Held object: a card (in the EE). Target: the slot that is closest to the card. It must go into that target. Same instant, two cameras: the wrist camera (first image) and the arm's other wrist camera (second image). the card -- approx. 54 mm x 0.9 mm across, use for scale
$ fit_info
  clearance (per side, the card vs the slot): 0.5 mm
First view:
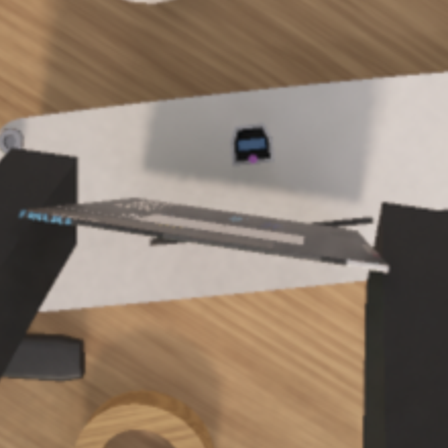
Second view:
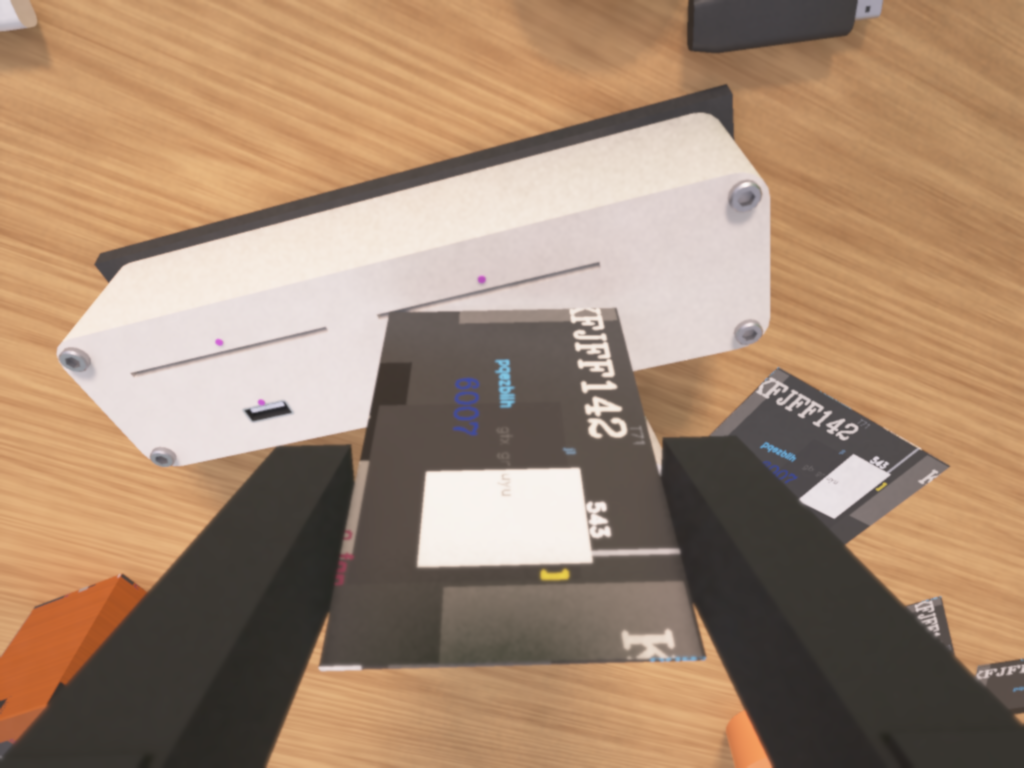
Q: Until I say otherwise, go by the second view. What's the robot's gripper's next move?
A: Roll the card 14 degrees counterclockwise, as seen from its rear end. Move the card 4.0 mm left and 3.4 mm toward the camera. Then push it straight in.
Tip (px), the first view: [245, 215]
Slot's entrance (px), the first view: [260, 231]
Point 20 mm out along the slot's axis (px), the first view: [255, 237]
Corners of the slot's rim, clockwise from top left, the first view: [151, 238], [370, 216], [371, 224], [152, 246]
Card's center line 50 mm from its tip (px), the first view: [224, 227]
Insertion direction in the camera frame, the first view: [-0.04, -0.05, 1.00]
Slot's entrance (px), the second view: [486, 291]
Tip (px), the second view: [503, 311]
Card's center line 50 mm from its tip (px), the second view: [507, 469]
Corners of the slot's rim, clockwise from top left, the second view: [378, 313], [597, 262], [598, 268], [381, 319]
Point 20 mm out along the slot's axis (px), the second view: [485, 343]
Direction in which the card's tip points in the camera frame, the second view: [-0.02, -0.66, 0.75]
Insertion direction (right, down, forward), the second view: [-0.02, -0.66, 0.75]
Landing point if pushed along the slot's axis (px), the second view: [503, 303]
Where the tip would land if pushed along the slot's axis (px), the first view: [246, 215]
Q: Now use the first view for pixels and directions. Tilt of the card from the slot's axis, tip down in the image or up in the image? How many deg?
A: 0 degrees
